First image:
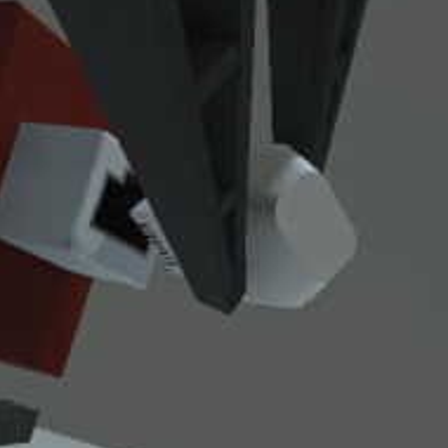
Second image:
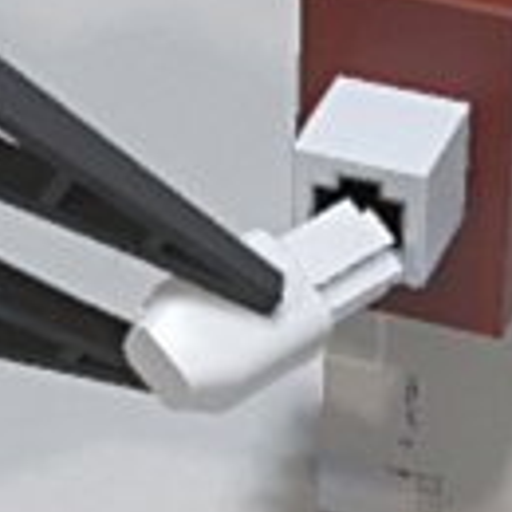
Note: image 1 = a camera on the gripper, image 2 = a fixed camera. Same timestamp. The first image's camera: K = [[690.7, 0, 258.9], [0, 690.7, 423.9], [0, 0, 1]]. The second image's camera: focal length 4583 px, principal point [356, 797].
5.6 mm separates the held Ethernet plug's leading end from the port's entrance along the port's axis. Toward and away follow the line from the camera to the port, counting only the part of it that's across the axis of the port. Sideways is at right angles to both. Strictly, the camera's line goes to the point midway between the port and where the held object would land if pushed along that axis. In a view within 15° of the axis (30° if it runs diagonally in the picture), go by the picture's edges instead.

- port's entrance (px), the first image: [127, 216]
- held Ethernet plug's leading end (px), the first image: [167, 230]
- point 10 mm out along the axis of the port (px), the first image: [177, 225]
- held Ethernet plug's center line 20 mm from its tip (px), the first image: [233, 229]
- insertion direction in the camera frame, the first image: [-0.82, -0.28, 0.49]
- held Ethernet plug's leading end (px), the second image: [366, 246]
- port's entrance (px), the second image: [357, 217]
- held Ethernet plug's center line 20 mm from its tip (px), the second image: [258, 309]
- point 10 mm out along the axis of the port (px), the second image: [332, 257]
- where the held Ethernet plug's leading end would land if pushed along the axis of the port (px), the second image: [380, 223]
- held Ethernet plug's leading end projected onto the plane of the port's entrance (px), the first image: [140, 225]
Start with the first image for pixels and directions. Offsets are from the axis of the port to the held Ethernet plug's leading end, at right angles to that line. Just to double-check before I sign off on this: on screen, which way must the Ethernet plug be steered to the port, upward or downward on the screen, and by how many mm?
Upward, 1 mm
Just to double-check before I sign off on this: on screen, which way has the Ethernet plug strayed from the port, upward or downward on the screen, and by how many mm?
Downward, 1 mm
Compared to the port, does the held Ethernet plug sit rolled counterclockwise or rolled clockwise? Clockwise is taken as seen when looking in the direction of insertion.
clockwise
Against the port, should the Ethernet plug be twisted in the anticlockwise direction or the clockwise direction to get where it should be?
anticlockwise
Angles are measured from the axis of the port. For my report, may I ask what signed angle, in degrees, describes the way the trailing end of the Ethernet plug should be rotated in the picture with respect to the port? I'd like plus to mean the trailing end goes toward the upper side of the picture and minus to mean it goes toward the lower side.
-4.9°
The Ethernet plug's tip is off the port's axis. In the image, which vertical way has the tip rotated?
Down
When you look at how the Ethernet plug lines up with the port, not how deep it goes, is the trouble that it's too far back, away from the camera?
Yes
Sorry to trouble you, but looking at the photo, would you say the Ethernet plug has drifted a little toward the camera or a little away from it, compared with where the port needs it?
away
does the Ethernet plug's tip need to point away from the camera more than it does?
no
